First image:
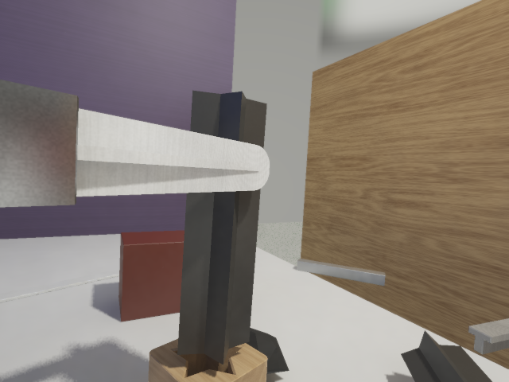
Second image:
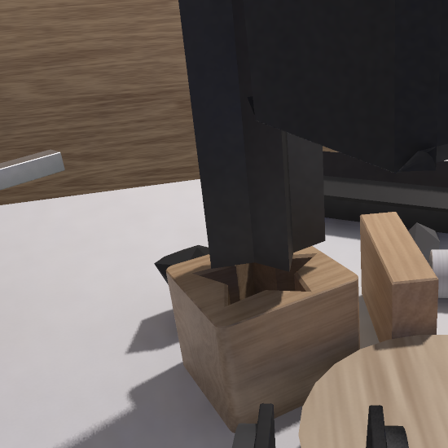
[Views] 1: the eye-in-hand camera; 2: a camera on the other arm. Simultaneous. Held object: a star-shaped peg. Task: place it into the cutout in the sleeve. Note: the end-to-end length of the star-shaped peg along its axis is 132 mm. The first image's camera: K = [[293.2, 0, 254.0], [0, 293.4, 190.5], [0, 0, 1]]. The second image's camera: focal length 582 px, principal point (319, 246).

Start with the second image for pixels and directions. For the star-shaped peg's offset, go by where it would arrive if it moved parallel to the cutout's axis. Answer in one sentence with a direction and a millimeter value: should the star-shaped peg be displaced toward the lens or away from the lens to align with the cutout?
It should be displaced 0.9 mm toward the lens.

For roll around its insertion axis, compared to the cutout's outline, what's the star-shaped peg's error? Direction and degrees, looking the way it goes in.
Clockwise 23°

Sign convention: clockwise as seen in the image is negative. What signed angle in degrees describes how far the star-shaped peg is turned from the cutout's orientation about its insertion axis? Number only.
-23

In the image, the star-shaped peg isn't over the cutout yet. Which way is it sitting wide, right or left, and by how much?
Right, 2.1 mm

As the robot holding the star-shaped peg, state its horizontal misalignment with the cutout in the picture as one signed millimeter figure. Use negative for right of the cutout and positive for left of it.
-2.1 mm
